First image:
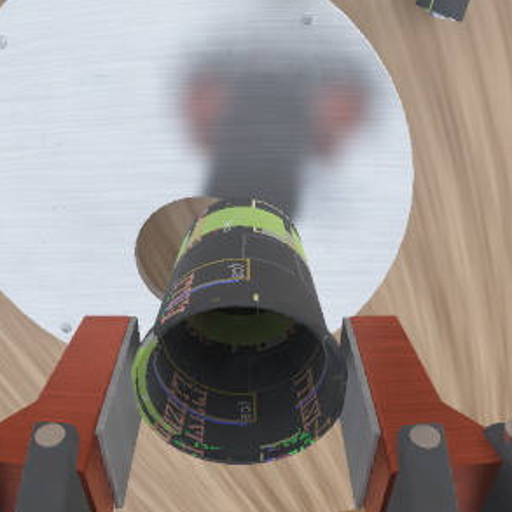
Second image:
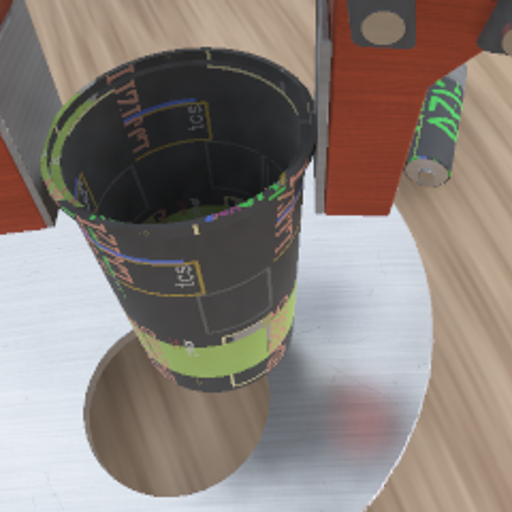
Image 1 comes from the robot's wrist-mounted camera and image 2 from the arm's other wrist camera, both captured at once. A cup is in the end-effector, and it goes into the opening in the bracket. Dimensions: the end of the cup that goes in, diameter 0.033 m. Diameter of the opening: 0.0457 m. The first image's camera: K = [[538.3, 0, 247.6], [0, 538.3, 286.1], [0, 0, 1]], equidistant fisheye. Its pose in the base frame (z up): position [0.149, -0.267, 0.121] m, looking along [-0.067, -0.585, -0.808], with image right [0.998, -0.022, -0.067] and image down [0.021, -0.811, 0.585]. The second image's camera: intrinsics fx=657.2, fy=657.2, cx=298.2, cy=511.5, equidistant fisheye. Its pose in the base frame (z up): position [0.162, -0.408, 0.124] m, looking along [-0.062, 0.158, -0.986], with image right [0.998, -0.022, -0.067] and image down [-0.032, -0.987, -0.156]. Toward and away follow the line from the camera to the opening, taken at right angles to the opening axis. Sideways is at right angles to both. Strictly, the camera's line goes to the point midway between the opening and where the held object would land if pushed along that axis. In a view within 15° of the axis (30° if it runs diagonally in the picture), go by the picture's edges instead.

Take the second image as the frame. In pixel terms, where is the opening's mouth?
[173, 401]
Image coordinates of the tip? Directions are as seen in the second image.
[217, 324]
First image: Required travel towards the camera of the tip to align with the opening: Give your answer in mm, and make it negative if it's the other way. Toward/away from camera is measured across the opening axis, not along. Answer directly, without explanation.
-15
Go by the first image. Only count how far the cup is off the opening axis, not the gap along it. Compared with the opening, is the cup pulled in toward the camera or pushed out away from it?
Pulled in
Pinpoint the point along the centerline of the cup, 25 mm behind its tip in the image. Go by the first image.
[241, 300]
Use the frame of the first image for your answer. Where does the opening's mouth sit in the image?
[205, 261]
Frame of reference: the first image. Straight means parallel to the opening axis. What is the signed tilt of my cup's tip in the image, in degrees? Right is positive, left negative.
-3°
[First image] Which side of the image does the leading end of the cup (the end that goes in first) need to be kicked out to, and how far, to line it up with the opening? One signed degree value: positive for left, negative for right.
-3°
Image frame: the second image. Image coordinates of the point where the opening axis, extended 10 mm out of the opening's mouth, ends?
[162, 387]
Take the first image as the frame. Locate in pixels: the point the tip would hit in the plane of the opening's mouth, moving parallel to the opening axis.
[245, 227]
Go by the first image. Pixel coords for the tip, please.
[242, 252]
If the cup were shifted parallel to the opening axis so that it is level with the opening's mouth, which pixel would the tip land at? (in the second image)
[228, 349]
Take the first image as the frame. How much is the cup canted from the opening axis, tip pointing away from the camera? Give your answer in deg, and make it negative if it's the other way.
+6
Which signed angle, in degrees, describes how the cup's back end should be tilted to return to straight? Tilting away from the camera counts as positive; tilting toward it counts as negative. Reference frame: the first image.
+6°
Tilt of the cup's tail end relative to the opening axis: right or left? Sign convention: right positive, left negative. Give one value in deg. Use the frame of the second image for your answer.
+6
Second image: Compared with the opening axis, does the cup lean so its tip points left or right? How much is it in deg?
6° left
